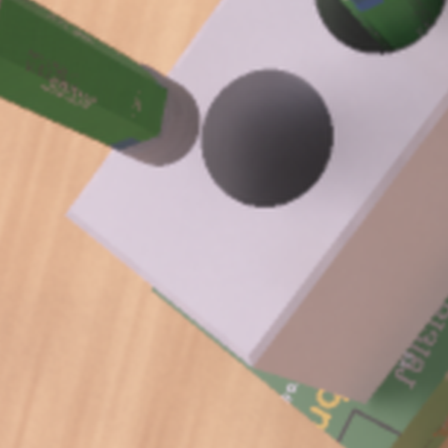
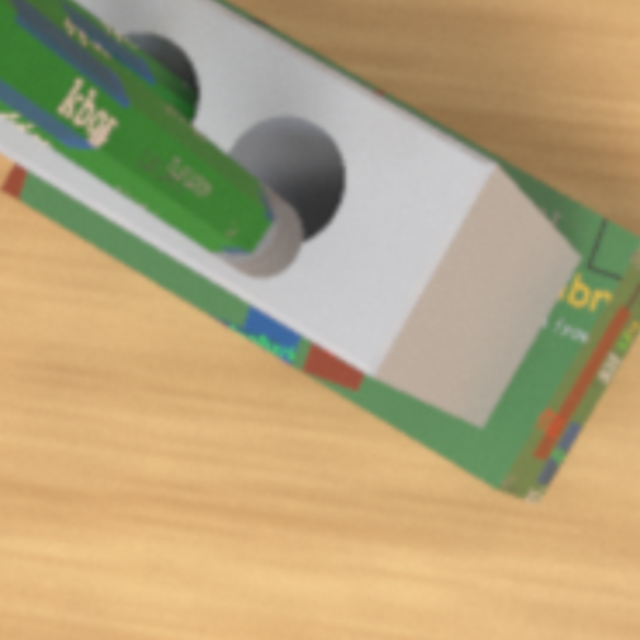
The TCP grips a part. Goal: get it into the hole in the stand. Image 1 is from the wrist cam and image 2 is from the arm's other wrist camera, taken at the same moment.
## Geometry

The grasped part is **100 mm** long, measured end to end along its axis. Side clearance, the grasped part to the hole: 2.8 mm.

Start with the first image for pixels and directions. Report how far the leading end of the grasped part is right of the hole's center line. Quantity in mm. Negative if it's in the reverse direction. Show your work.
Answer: Leading end at [162, 124], hole at [266, 138]
Gap along the axis ≈ 8.5 mm
Pushed straight in, it lands at [190, 142]
Its miss has a component of 76.1 px left
Scale that way ≈ 9.39 px/mm
Offset = 76.1 / 9.39 = 8.1 mm
Answer: -8.1

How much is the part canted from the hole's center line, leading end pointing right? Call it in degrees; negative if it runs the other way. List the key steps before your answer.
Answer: Leading end at [162, 124]
30 mm back along its center line: [42, 61]
If it were straight, that would be at [39, 43]
The difference has a component of 2.6 px right
At about 11.39 px/mm, that's 2.6 / 11.39 = 0.2 mm
Its tail end leans asin(0.2 / 30) = 0° that way
Answer: 0
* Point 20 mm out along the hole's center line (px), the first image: [204, 91]
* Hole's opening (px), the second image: [283, 181]
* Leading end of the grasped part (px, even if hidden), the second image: [265, 239]
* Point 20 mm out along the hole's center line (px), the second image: [211, 131]
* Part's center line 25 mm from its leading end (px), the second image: [178, 175]
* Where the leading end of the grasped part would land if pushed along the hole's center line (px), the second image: [293, 256]
